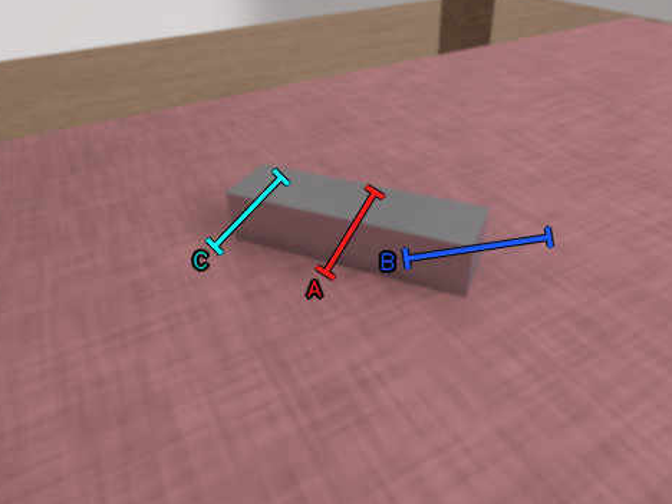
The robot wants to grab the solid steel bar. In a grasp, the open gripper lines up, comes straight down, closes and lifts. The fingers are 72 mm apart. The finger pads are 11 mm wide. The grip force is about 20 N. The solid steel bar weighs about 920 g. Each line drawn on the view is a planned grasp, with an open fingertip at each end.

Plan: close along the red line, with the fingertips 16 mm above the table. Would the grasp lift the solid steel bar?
Yes
